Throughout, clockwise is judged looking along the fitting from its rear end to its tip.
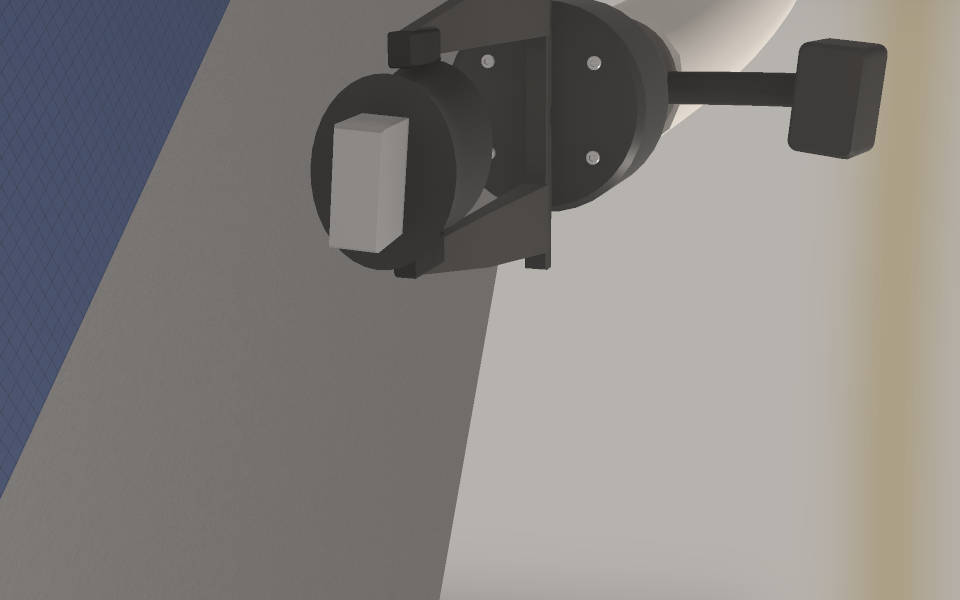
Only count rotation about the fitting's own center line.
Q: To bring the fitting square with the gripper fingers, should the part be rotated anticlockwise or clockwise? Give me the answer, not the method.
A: Clockwise
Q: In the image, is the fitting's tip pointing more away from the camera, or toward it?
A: Toward
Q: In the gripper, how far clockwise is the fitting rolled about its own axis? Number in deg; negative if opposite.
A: -5
